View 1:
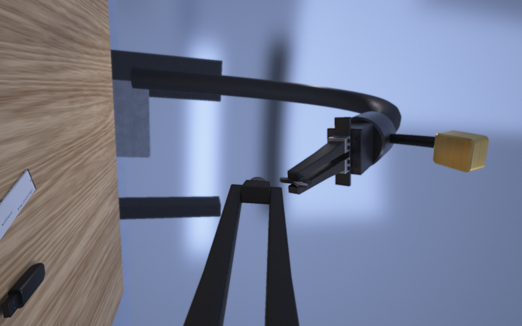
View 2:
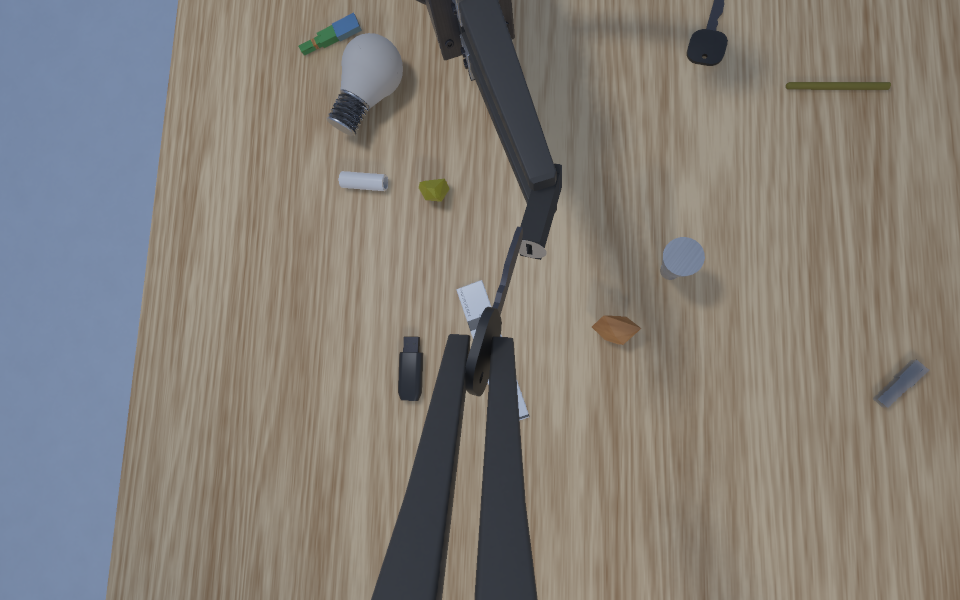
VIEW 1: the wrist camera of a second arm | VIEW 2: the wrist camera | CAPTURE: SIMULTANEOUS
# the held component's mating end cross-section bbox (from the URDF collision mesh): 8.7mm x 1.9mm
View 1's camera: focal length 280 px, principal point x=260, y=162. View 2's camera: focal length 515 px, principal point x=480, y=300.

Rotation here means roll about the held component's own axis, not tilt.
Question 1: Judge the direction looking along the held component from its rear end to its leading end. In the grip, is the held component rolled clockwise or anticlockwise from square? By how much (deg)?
8° anticlockwise

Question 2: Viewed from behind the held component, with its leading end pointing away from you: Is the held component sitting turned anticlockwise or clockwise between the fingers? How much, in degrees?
8° anticlockwise
